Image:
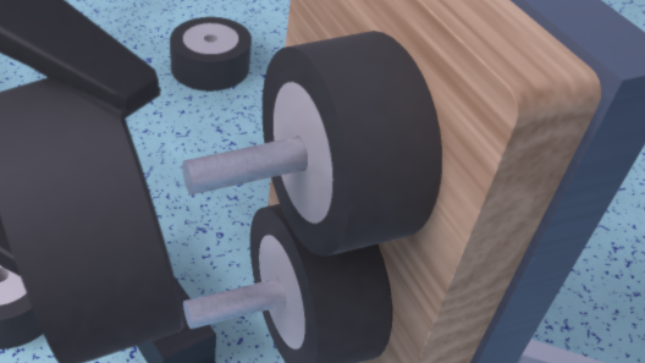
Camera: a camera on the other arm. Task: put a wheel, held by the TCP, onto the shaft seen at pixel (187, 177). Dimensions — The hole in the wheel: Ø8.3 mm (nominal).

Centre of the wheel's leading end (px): (141, 197)
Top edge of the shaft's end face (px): (183, 160)
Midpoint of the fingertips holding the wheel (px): (144, 224)
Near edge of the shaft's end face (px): (191, 176)
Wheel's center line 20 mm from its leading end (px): (33, 231)
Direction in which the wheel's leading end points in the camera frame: [0.95, -0.30, 0.07]
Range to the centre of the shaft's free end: 16.8 cm
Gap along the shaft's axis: 17 mm
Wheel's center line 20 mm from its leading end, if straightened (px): (29, 221)
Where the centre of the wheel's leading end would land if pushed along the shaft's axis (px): (229, 178)
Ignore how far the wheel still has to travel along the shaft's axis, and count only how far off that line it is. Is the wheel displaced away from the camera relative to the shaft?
No
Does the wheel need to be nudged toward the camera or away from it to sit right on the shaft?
Away from it
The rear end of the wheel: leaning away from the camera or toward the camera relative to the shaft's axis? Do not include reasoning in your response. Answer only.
Away
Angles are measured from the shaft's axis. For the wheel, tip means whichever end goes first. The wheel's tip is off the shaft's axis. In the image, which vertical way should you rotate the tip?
Down
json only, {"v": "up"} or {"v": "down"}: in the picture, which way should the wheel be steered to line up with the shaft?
{"v": "up"}
